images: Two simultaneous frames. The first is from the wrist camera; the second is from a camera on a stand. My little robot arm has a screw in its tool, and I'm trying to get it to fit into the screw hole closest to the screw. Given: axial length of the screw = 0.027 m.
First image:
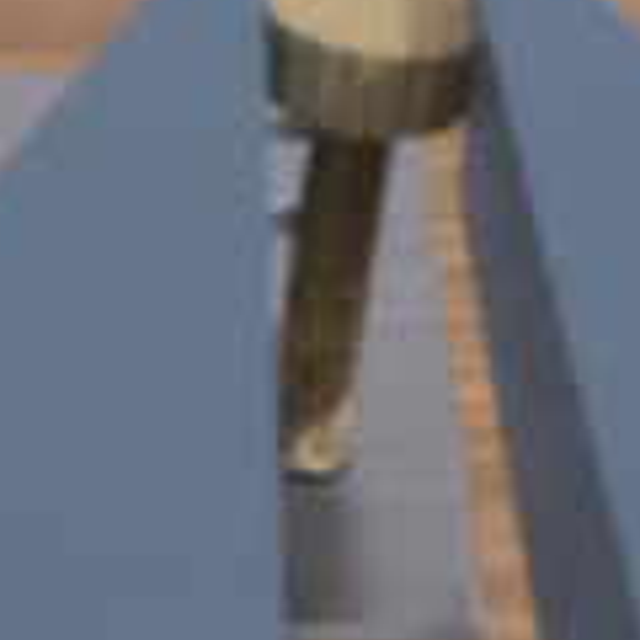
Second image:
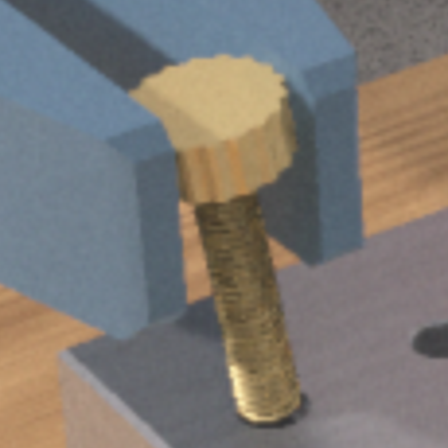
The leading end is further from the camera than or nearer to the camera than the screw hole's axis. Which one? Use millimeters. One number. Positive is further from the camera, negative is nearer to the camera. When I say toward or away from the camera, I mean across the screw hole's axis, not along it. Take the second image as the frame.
0
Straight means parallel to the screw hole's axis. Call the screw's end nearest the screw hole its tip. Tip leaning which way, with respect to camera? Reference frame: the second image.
Away from the camera.
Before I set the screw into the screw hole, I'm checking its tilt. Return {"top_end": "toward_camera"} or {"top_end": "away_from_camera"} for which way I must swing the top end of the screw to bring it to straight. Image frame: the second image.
{"top_end": "away_from_camera"}
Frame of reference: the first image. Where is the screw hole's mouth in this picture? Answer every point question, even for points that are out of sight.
[299, 456]
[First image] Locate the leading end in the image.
[300, 450]
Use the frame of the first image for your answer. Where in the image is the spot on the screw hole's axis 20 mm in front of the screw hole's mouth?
[299, 143]
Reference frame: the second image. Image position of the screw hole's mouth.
[272, 407]
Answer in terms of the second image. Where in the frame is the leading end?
[270, 401]
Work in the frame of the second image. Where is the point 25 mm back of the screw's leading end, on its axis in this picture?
[209, 129]
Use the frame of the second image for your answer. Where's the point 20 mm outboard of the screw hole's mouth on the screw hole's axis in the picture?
[256, 178]
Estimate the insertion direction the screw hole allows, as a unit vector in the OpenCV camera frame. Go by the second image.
[0.06, 0.85, 0.52]
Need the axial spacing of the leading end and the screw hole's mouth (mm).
0 mm
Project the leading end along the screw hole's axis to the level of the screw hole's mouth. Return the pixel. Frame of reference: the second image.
[270, 406]
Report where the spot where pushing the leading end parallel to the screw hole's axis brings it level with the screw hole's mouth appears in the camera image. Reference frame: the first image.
[300, 457]
